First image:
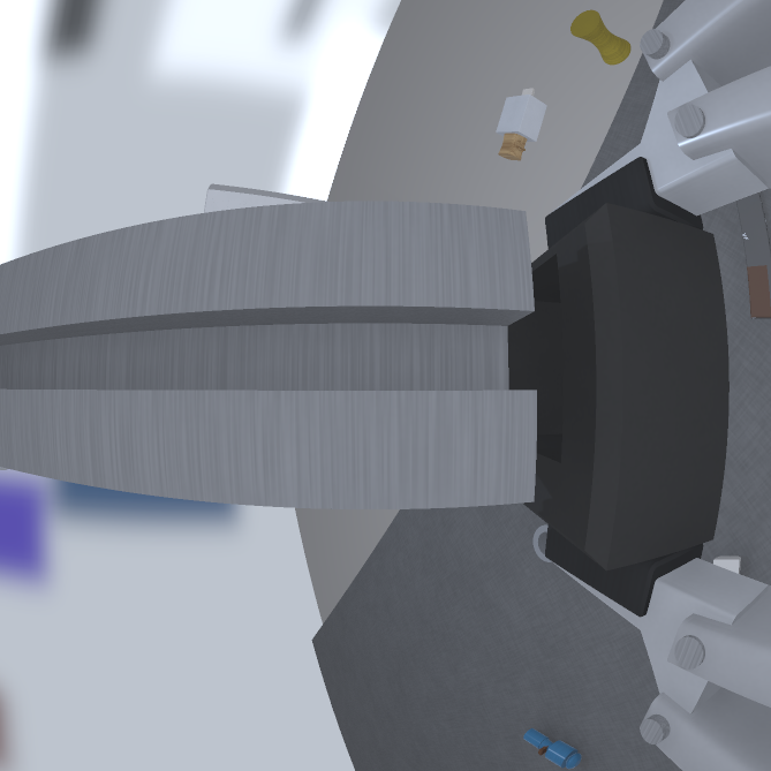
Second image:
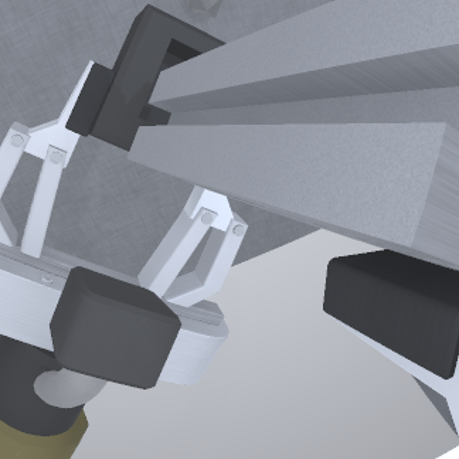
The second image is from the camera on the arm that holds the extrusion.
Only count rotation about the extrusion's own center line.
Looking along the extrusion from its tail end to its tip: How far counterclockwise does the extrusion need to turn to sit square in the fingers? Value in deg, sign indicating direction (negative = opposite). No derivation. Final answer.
20
